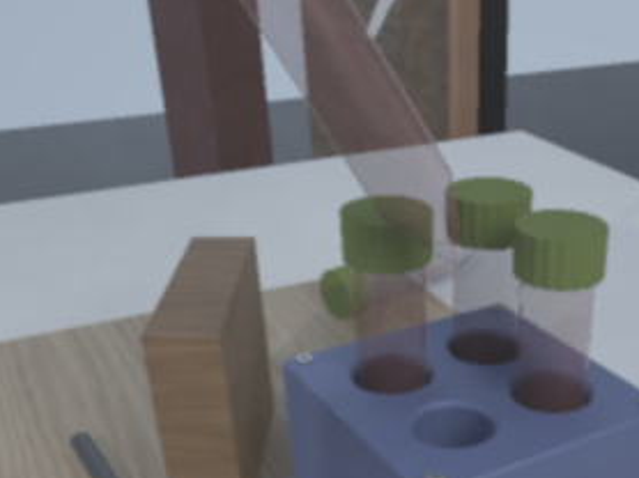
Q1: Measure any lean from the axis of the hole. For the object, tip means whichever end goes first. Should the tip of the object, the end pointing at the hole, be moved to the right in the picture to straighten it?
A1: No
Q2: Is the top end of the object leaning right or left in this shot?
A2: Left.
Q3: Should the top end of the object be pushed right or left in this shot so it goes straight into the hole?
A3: Right.
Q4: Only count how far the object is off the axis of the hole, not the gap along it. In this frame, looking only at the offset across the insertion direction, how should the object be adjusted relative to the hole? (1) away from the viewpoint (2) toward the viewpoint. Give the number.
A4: 2
